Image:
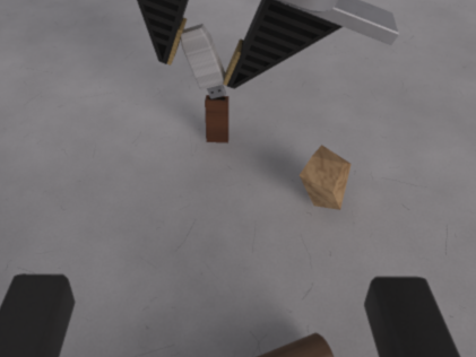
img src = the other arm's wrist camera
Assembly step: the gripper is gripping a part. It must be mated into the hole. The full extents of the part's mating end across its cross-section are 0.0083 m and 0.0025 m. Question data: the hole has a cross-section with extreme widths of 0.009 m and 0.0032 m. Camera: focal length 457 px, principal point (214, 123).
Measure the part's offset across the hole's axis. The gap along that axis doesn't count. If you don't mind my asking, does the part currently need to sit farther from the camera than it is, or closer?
farther
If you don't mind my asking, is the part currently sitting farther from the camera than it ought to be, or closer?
closer
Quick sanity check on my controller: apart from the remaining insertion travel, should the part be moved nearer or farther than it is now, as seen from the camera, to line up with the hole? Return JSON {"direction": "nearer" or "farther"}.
{"direction": "farther"}
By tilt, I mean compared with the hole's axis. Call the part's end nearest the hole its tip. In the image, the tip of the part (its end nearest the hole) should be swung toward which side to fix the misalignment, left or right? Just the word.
left
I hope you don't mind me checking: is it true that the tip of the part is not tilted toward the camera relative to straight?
No
